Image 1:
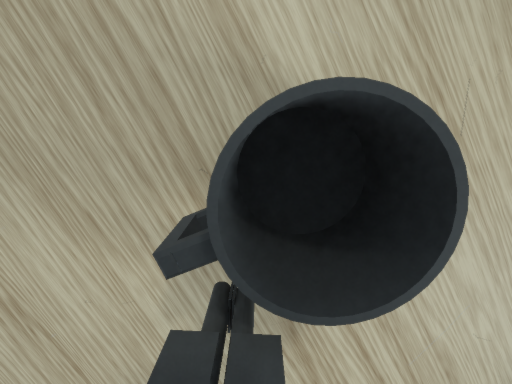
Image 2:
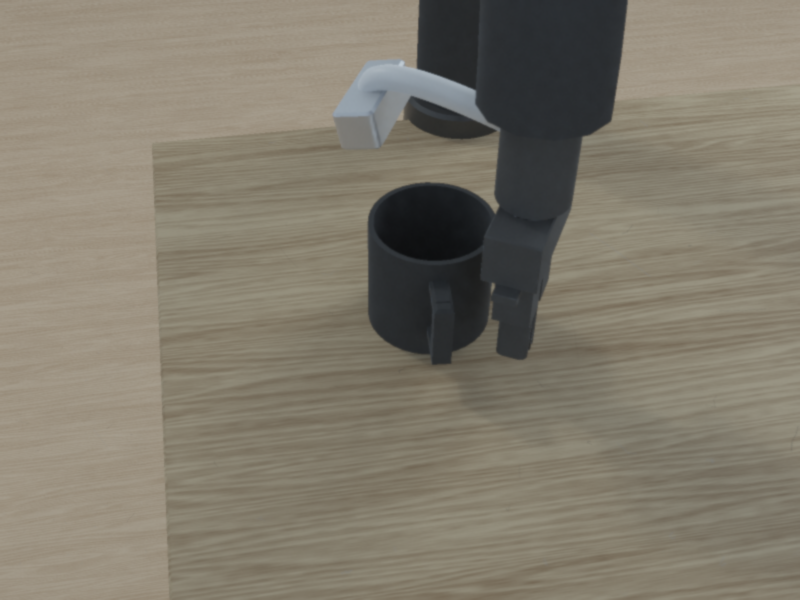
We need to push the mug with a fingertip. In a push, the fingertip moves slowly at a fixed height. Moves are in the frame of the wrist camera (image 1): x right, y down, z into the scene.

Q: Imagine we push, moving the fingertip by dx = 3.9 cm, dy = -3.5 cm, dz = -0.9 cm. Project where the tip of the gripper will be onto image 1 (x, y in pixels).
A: (306, 236)

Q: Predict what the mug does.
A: It slides, and turns counterclockwise by about 30° (seen from above).

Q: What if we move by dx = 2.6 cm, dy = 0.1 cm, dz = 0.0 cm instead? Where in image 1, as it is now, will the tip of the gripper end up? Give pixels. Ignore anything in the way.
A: (280, 299)

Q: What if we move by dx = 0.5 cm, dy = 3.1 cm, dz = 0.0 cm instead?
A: (242, 352)
